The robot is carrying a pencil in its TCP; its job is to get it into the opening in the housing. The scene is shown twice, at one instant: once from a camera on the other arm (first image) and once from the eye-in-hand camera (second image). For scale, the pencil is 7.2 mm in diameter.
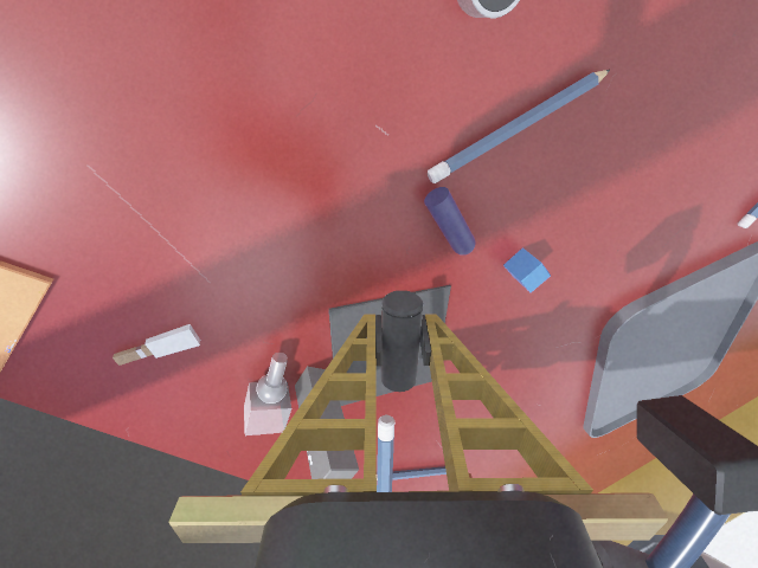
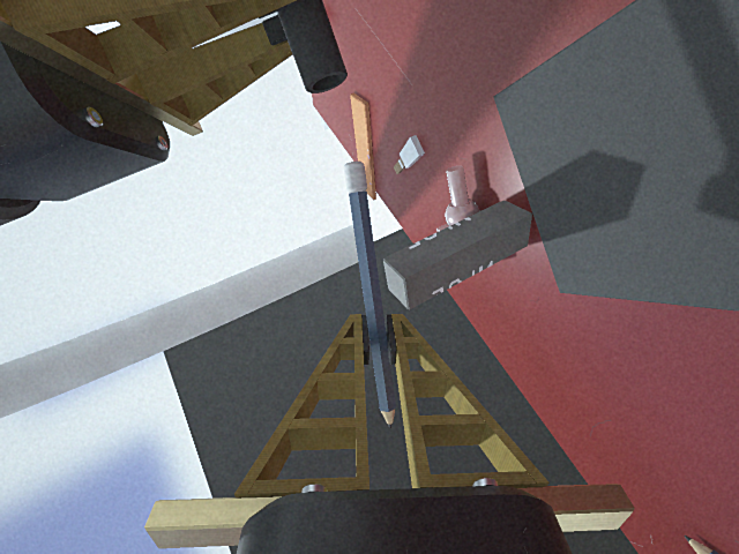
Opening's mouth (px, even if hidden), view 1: (398, 378)
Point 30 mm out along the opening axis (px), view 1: (396, 425)
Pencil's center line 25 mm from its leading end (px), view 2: (363, 236)
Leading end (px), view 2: (353, 162)
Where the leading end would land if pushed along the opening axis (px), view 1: (387, 379)
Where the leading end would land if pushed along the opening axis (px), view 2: (327, 88)
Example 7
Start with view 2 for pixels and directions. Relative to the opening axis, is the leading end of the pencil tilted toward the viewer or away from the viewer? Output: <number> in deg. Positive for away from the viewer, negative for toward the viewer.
-0.3
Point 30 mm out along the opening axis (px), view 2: (359, 175)
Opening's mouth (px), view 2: (326, 83)
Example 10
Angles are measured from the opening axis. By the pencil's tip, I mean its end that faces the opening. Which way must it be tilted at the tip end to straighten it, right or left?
left
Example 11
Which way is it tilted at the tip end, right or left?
right
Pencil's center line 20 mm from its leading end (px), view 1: (385, 454)
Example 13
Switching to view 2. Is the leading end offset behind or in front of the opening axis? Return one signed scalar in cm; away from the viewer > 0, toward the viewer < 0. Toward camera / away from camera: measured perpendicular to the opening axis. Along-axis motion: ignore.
0.44
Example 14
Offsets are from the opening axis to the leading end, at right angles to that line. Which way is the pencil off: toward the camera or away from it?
Away from the camera, 4.4 mm.
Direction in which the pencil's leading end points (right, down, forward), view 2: [-0.14, -0.98, -0.17]
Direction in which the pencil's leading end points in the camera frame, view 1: [0.02, -0.93, -0.36]
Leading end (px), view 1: (386, 419)
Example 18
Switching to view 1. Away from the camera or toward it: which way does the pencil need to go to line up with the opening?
away
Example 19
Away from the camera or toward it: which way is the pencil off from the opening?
toward
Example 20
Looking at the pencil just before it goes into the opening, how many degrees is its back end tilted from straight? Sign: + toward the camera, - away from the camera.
+11.9°
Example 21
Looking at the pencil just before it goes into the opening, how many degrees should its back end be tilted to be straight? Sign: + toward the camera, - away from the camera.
-11.9°
